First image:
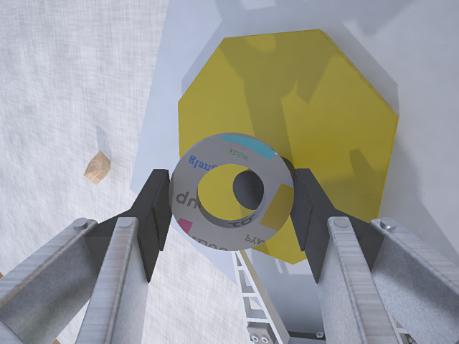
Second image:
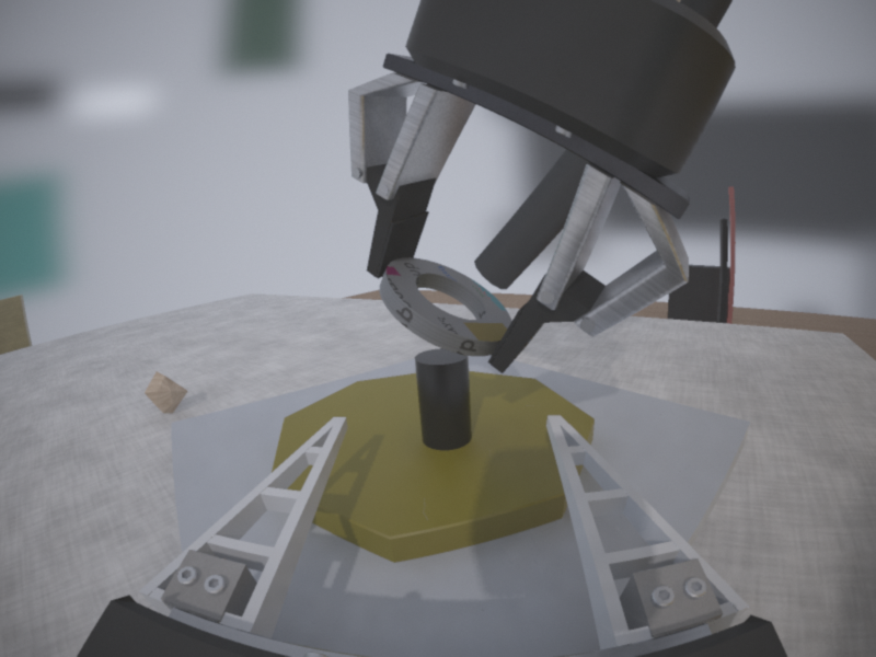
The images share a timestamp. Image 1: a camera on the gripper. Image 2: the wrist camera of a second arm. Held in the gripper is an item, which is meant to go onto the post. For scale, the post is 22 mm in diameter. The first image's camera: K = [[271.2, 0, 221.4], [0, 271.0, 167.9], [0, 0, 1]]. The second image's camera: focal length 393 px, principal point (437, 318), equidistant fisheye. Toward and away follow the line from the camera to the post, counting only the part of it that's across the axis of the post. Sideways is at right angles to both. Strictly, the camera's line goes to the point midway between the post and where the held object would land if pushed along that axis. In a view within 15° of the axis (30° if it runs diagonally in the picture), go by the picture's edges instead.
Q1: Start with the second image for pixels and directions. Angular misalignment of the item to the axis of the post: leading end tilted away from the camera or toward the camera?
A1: Away

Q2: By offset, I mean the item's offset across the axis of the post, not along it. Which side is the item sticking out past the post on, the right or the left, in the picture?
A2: right

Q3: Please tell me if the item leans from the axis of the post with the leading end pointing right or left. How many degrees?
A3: Left, 28°

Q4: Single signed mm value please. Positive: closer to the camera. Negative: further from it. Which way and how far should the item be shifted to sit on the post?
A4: 5.2

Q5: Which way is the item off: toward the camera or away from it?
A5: Away from the camera, 5.2 mm.
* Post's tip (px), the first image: (249, 190)
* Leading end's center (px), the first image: (230, 190)
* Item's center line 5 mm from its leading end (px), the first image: (230, 195)
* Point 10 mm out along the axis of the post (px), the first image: (240, 196)
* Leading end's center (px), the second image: (443, 310)
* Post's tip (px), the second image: (441, 355)
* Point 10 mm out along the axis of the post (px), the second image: (439, 332)
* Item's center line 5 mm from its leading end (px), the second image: (448, 300)
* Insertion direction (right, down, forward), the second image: [0.07, 0.98, 0.21]
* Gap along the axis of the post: 17.9 mm
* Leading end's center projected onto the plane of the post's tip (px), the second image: (446, 351)
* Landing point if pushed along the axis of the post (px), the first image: (249, 180)

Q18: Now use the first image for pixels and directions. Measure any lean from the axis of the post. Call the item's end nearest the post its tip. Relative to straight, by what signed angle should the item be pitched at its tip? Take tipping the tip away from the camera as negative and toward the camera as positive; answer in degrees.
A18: +27°

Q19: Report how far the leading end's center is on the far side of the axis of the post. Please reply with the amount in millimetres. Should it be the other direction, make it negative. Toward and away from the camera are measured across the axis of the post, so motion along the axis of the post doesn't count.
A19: -2.9

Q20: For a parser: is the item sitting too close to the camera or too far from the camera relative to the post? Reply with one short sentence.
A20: It is too close to the camera.
